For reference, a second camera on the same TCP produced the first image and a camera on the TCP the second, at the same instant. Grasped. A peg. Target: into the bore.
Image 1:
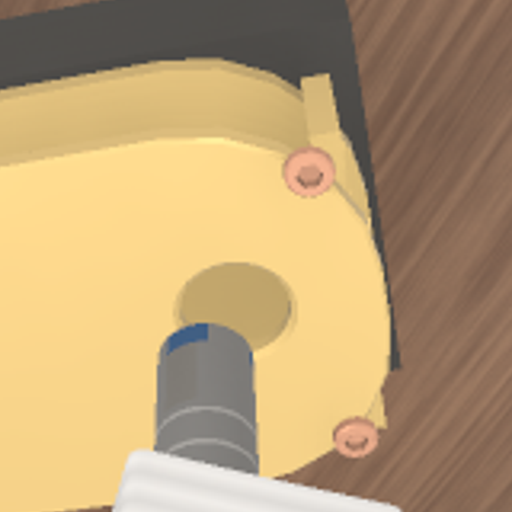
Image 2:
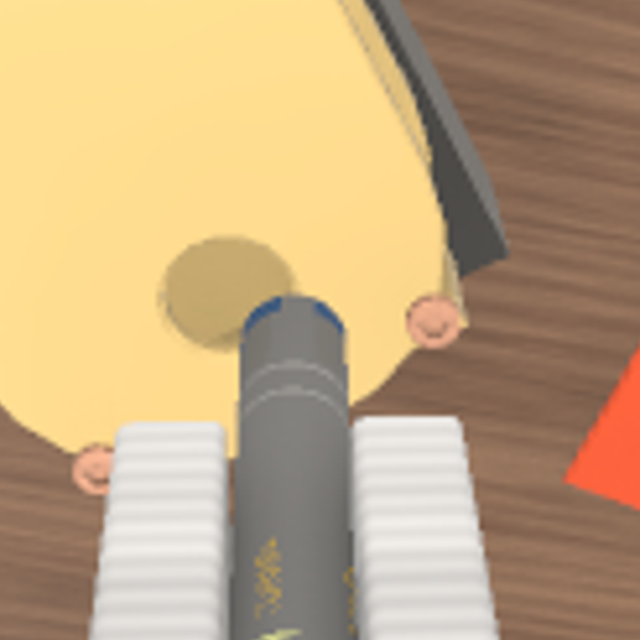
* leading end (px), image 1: [205, 360]
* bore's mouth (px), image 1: [235, 314]
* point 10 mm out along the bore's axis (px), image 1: [238, 376]
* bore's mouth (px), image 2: [228, 300]
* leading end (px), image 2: [293, 340]
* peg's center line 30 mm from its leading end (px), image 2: [293, 558]
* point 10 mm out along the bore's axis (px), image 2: [228, 357]
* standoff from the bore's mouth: 15.7 mm
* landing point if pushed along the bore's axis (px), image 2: [289, 251]
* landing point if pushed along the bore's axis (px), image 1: [204, 261]

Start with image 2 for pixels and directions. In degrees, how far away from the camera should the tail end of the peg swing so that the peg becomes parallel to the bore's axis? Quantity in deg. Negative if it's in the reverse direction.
-0.1

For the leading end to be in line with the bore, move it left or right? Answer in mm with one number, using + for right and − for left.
-5.3

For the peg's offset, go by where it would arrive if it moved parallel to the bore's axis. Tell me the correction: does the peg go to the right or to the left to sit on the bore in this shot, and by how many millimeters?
To the left, 5.3 millimeters

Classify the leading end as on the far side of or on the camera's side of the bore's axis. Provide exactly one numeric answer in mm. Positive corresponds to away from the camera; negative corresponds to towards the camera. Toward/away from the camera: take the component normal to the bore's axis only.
-4.6

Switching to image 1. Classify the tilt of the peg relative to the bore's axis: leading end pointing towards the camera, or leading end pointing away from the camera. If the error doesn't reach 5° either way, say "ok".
ok
